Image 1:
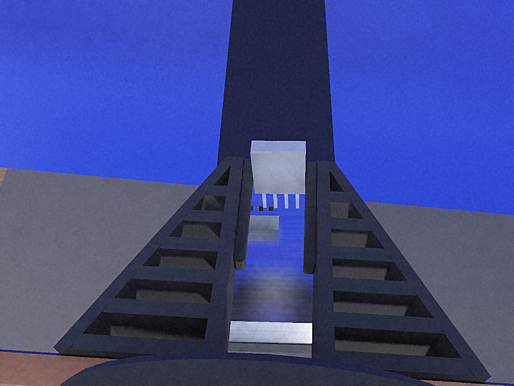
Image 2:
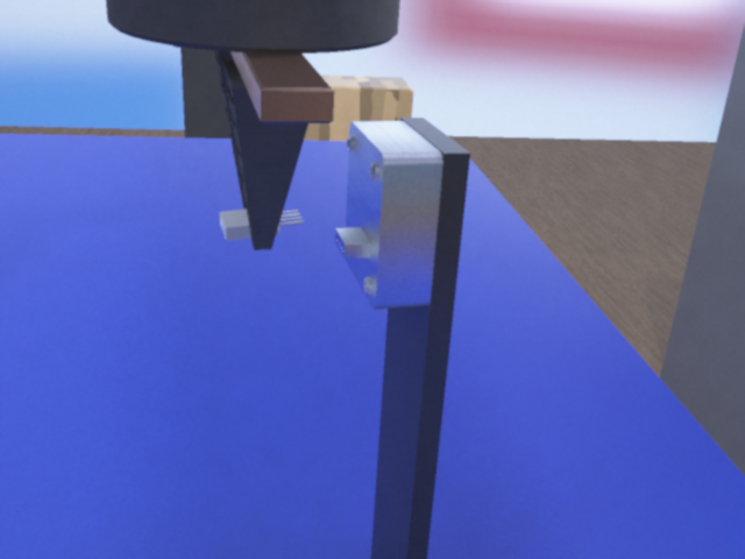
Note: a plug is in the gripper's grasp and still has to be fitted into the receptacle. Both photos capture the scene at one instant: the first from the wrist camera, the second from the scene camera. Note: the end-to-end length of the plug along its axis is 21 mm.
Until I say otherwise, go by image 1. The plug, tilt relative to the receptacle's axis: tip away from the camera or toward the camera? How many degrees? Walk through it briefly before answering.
Tip at (281, 206)
20 mm back along its center line: (278, 148)
If it were straight, that would be at (283, 153)
The difference has a component of 5.3 px away from the camera
At about 3.83 px/mm, that's 5.3 / 3.83 = 1.4 mm
Its rear end leans asin(1.4 / 20) = 4° that way, so its tip points toward the camera
So: 4° toward
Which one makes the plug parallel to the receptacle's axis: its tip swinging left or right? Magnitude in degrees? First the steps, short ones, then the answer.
Tip at (281, 206)
20 mm back along its center line: (278, 148)
If it were straight, that would be at (283, 153)
The difference has a component of 5.6 px left
At about 4.91 px/mm, that's 5.6 / 4.91 = 1.1 mm
Its rear end leans asin(1.1 / 20) = 3° that way, so its tip points right
So: 3° left
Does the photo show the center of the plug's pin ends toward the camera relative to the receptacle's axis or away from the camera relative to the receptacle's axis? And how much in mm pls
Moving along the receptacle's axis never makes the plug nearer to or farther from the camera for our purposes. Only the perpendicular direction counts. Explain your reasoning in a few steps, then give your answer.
Image 1: tip at (281, 206), receptacle at (255, 208)
Image 2: tip at (300, 216), receptacle at (340, 243)
Let g be the gap along the axis, d the offset away from image 1's camera, and s the offset to the right in image 1
s ≈ 6.2 mm
In image 1 it looks 0.2 mm out along the axis: 0.54 g + 0.84 d - 0.04 s = 0.2
In image 2 it looks 10.0 mm out along the axis: 0.98 g + 0.08 d + 0.19 s = 10.0
Solving: g = 9.5 mm, d = -5.5 mm
So: 5.5 mm toward
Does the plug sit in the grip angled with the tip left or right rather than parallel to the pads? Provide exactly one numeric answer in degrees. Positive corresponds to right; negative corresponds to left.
3
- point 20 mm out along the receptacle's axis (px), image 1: (254, 160)
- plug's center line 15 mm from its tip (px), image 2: (244, 223)
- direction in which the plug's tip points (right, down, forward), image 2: [0.95, -0.14, 0.27]
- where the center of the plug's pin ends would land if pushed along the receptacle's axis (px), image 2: (335, 215)
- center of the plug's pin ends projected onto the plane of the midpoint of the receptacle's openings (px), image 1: (280, 227)
